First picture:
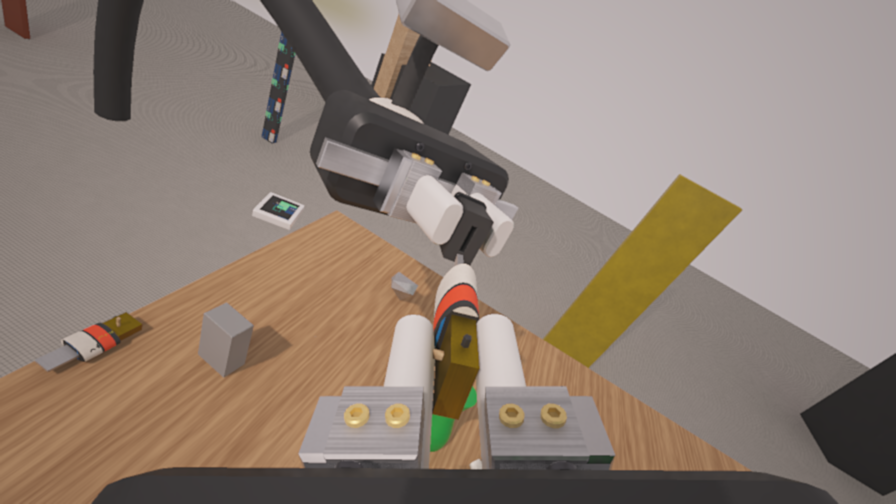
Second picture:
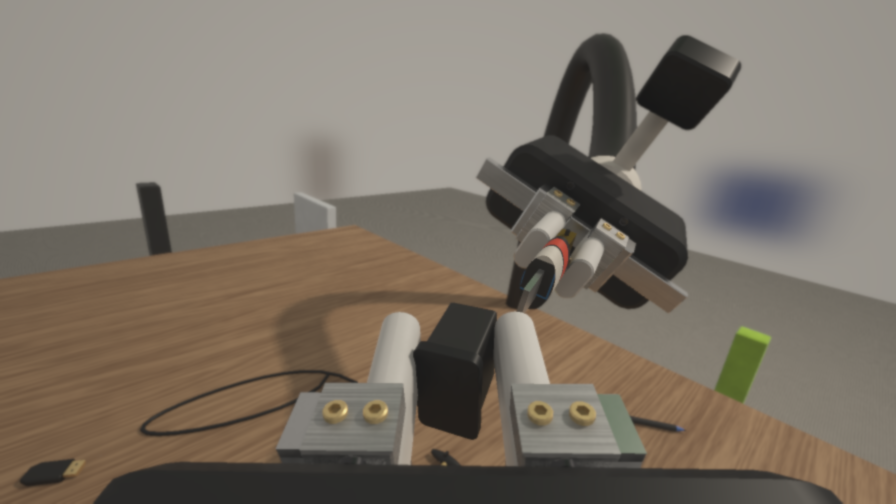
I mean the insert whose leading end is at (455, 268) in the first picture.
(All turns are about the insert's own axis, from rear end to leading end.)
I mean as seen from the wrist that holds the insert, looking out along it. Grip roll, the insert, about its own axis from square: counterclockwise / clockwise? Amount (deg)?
16 degrees clockwise
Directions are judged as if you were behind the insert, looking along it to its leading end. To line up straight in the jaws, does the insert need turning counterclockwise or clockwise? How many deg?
16 degrees counterclockwise
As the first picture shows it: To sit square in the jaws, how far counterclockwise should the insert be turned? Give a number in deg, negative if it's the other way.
+16
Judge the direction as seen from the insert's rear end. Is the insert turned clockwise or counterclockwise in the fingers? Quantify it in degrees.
16 degrees clockwise
